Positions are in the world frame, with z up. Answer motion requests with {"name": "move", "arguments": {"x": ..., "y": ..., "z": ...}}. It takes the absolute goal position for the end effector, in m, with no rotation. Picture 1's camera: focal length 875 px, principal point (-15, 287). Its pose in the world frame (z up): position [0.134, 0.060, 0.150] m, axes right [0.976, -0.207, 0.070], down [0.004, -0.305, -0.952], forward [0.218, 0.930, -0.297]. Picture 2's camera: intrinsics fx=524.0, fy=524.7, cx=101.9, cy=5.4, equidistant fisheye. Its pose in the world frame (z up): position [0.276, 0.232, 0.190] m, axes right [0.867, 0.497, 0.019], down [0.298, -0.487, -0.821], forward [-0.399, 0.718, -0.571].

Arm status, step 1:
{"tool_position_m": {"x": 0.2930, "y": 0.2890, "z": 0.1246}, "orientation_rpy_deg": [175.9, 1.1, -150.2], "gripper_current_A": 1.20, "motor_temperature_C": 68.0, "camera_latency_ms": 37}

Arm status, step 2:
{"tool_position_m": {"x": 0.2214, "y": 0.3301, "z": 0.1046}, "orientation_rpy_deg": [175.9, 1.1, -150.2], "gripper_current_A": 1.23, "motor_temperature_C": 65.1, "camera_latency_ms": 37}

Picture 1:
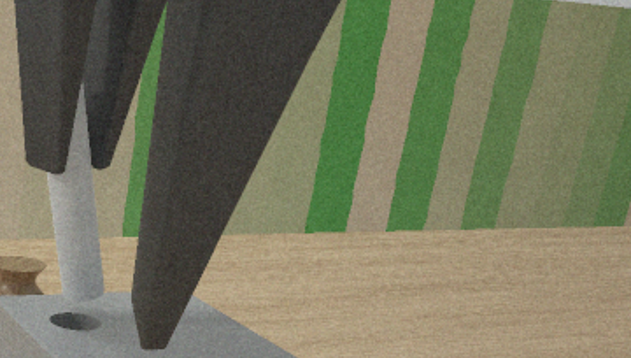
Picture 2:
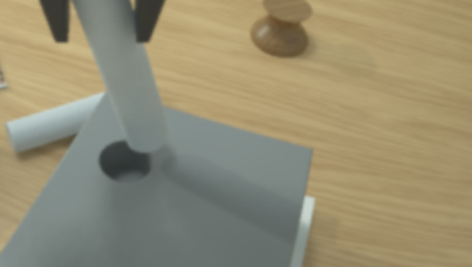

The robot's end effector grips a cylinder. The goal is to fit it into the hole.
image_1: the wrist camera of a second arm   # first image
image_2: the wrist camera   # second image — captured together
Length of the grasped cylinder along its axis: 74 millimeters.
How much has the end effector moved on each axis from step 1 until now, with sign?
{"x": -0.0716, "y": 0.0411, "z": -0.0200}
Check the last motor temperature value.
65.1 C
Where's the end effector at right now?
{"x": 0.2214, "y": 0.3301, "z": 0.1046}
